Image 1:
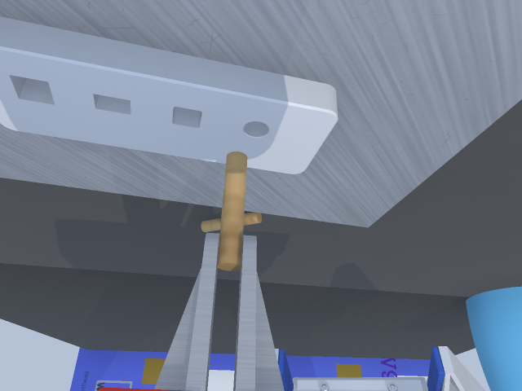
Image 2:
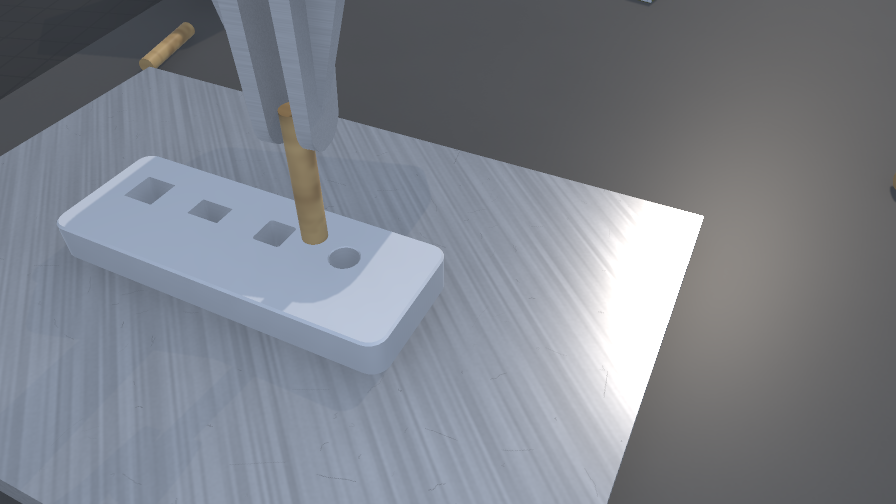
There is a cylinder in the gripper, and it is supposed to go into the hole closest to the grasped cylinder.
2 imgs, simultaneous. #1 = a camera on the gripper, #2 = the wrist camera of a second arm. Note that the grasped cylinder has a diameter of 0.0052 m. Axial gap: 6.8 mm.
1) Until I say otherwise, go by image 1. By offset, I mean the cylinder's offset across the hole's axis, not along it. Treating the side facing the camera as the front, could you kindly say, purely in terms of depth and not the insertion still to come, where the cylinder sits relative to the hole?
Behind it
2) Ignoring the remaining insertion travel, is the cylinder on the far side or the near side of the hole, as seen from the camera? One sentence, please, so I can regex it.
It is on the far side.
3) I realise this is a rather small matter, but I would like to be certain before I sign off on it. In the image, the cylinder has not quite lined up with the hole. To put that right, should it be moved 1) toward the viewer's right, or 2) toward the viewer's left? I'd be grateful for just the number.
1
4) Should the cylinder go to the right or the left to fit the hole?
It should go to the right.
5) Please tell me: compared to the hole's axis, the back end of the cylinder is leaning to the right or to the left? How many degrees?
0°
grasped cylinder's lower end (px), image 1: [237, 157]
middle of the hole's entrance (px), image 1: [256, 129]
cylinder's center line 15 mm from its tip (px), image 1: [233, 211]
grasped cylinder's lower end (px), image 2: [315, 236]
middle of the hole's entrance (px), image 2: [344, 257]
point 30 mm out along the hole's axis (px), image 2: [326, 130]
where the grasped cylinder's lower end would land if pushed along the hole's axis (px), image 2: [319, 261]
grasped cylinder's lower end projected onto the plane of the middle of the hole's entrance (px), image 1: [238, 135]
